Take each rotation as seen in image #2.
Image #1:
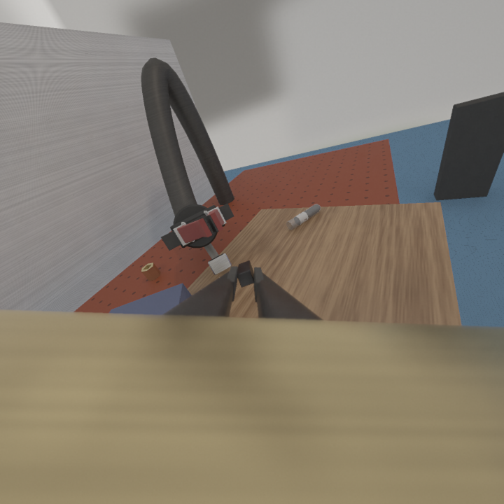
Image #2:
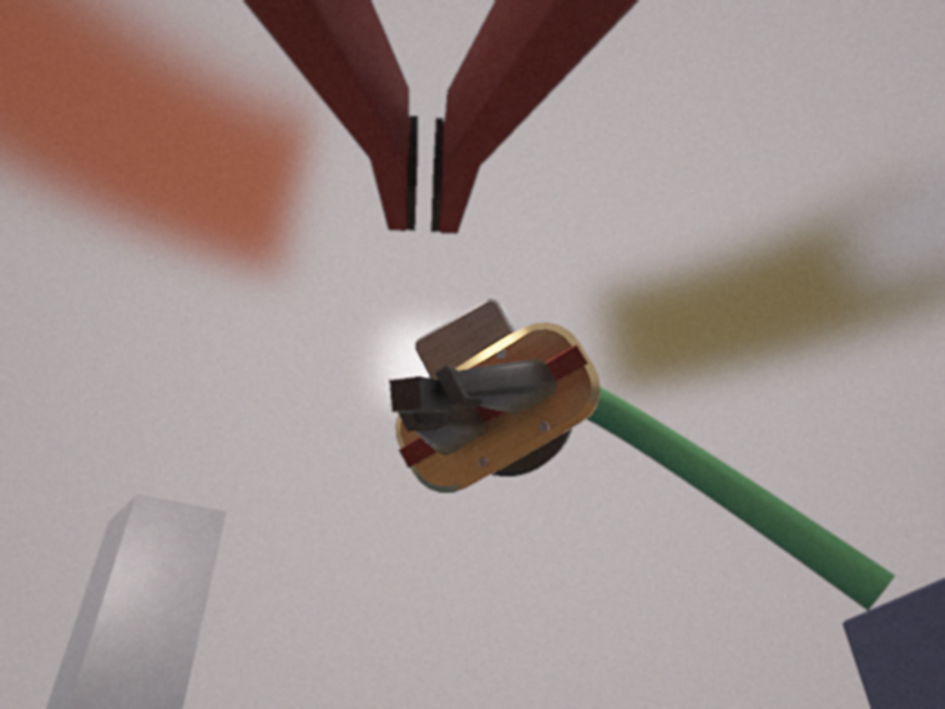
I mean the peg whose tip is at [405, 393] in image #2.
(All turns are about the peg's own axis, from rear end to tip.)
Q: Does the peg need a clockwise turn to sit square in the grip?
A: no
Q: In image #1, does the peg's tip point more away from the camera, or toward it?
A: away
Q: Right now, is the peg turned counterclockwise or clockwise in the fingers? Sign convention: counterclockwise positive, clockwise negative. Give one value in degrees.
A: -23
